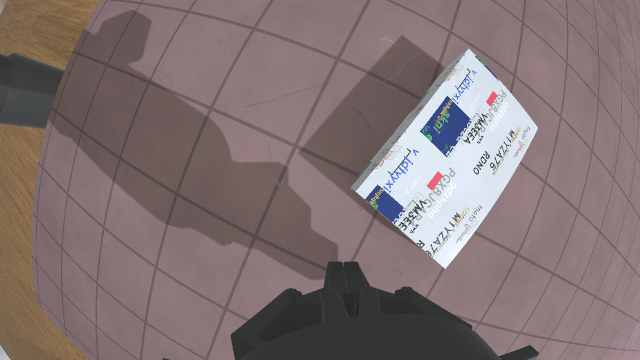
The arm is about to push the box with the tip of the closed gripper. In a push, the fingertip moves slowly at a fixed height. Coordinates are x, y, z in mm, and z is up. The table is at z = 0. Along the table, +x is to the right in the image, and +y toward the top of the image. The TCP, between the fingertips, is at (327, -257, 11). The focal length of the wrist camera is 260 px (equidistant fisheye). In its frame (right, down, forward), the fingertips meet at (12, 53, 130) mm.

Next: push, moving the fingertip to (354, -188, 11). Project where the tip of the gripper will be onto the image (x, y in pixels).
(398, 149)

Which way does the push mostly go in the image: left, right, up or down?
up

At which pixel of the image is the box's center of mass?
(451, 155)

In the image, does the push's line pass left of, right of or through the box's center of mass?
Left of it

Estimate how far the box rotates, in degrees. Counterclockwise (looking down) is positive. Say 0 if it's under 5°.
-25
